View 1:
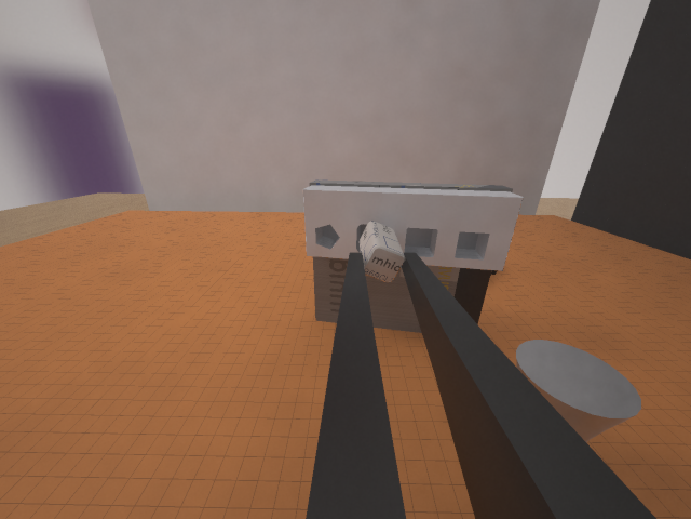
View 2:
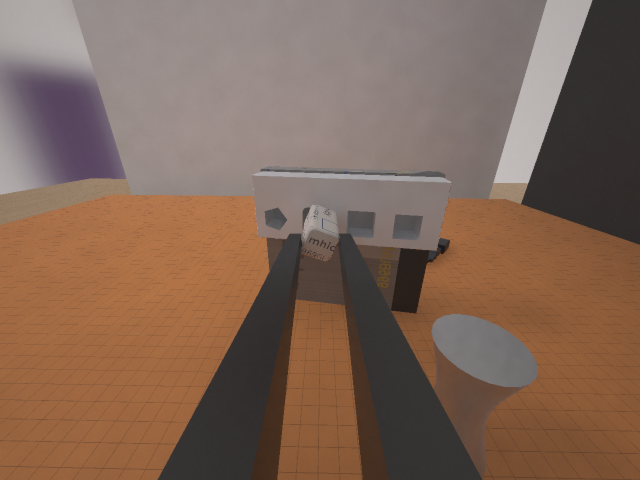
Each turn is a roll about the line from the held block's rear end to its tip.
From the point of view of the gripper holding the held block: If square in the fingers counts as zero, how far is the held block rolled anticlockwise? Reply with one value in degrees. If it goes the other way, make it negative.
-23

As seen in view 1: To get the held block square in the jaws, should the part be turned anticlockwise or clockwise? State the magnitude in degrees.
Anticlockwise, 23°

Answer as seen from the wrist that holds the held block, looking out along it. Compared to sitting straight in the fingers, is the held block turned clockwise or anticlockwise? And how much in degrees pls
Clockwise, 23°

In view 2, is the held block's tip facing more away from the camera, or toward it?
Away
